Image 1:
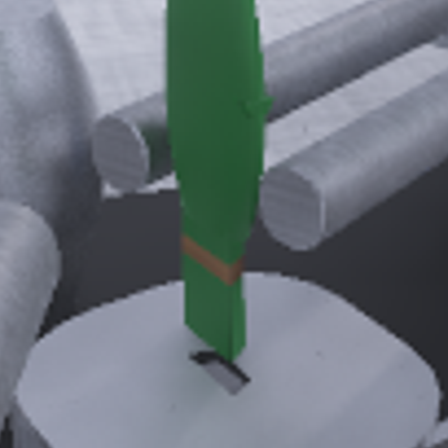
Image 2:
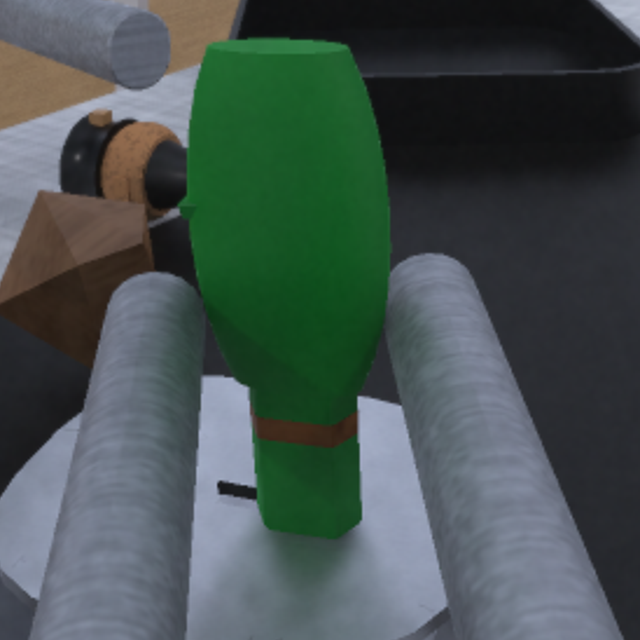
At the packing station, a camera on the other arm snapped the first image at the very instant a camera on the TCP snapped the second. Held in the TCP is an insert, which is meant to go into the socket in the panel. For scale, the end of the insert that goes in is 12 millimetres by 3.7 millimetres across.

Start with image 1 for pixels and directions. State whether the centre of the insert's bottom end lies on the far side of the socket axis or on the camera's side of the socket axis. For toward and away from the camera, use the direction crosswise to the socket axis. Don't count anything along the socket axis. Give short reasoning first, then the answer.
Image 1: tip at [218, 339], socket at [222, 369]
Image 2: tip at [305, 524], socket at [261, 499]
Let g be the gap along the axis, d the offset away from image 1's camera, and s the offset to the right in image 1
s ≈ -0.3 mm
In image 1 it looks 3.9 mm out along the axis: 0.85 g + 0.53 d = 3.9
In image 2 it looks -2.8 mm out along the axis: 0.81 g - 0.45 d - 0.38 s = -2.8
Solving: g = 0.3 mm, d = 6.9 mm
Answer: far side
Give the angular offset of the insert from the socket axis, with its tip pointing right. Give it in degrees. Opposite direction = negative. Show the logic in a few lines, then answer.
Tip at [218, 339]
30 mm back along its center line: [214, 134]
If it were straight, that would be at [205, 134]
The difference has a component of 8.3 px right
At about 7.89 px/mm, that's 8.3 / 7.89 = 1.1 mm
Its upper end leans asin(1.1 / 30) = 2° that way, so its tip points left
Answer: -2
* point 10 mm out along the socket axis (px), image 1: [218, 301]
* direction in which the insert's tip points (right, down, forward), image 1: [-0.02, 0.95, 0.31]
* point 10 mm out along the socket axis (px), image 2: [258, 422]
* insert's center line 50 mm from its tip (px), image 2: [279, 85]
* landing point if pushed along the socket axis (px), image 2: [305, 526]
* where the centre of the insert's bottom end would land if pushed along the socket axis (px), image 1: [218, 341]
